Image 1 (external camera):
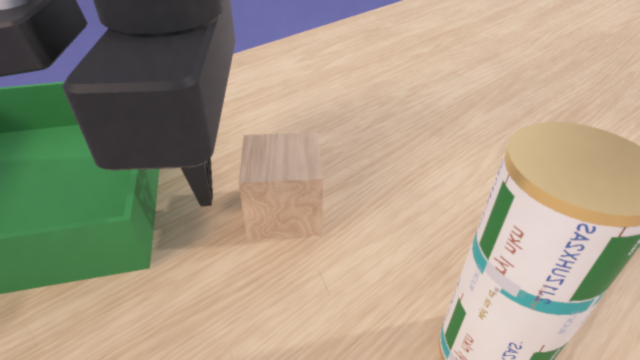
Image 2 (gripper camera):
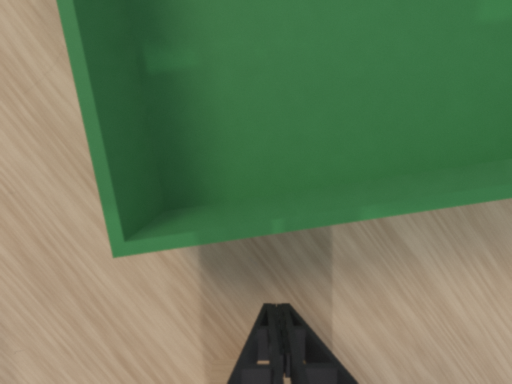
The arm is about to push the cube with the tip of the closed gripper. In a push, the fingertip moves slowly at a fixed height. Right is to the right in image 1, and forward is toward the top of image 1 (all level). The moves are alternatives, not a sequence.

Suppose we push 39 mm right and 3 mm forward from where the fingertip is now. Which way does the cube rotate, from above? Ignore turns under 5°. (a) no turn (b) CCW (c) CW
a

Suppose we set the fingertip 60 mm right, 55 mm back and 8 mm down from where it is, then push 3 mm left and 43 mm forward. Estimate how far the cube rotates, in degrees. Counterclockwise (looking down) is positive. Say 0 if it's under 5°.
0

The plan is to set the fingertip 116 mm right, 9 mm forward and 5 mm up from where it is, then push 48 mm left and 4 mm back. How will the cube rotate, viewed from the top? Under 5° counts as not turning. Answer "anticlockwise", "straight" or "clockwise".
straight

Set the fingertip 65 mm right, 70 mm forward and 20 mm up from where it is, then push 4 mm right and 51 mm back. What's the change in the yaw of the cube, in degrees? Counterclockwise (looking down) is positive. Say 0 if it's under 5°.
-15

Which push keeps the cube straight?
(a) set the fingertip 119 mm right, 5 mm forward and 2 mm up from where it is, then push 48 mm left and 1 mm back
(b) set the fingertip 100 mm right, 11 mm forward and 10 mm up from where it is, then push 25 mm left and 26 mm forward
(a)

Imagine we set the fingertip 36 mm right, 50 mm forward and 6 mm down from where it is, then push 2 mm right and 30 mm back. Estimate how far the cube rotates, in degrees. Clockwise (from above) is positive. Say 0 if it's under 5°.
-18

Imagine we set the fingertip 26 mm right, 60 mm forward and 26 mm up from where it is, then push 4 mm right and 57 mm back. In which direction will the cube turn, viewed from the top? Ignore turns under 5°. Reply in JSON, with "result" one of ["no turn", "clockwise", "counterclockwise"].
{"result": "counterclockwise"}

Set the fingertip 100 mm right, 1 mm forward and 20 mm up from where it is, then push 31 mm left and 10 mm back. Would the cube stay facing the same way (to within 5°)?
No

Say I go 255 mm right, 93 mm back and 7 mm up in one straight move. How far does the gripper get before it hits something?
About 25 mm
